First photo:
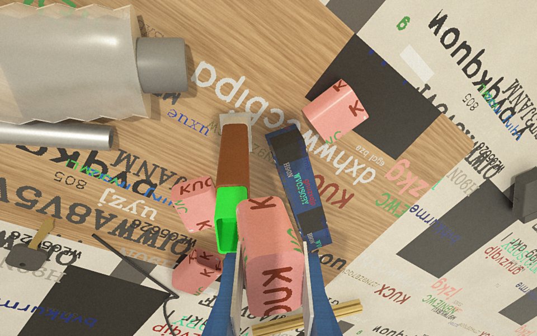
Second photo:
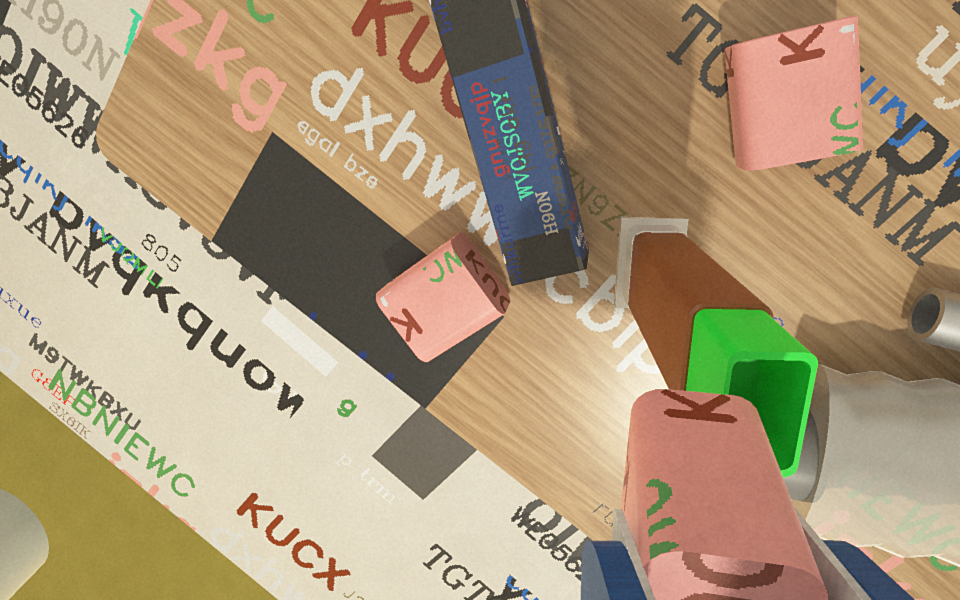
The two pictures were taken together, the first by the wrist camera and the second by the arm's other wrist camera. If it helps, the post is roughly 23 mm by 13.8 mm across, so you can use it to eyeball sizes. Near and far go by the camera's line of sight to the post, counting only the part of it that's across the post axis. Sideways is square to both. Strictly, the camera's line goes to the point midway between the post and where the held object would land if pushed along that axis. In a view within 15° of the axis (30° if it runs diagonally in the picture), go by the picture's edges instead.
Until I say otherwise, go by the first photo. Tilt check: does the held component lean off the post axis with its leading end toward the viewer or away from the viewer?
Away
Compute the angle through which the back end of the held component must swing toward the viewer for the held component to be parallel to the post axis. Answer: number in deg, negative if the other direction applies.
-6
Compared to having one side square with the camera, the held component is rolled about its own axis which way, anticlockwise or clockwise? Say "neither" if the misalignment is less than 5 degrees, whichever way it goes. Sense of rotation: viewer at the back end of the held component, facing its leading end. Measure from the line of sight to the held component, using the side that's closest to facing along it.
Clockwise
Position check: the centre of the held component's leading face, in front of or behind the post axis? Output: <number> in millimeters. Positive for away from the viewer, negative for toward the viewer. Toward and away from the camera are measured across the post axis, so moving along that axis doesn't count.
-8.1
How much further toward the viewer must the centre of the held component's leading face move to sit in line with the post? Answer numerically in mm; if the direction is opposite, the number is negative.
-8.1
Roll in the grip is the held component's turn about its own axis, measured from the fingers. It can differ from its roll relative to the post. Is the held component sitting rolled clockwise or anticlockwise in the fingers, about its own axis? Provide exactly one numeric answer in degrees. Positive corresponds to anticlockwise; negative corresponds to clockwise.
1
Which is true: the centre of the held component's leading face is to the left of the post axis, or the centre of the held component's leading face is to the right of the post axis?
Right
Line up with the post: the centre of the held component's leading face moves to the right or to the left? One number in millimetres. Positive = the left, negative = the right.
12.0
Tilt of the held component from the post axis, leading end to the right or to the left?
Left
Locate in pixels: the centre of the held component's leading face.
(260, 225)
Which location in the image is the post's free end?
(232, 235)
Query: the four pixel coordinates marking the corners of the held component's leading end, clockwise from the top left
(235, 200), (282, 194), (282, 248), (239, 254)
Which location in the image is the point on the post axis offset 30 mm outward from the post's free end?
(229, 297)
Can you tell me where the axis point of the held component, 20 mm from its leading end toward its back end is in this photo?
(269, 260)
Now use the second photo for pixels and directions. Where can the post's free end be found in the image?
(763, 416)
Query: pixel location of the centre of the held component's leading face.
(686, 463)
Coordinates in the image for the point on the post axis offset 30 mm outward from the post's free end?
(864, 552)
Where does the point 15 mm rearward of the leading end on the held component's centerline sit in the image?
(698, 534)
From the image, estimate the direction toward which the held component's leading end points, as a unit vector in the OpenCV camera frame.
[0.19, -0.40, 0.90]
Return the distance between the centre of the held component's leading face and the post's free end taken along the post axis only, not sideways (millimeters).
2.9
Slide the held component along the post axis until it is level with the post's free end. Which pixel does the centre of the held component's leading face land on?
(681, 453)
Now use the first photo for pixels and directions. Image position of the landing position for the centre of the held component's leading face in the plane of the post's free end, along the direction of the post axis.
(260, 220)
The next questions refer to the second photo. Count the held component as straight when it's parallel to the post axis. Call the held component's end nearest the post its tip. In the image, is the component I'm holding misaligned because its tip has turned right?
Yes
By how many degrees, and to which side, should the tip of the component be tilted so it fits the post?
9° to the left
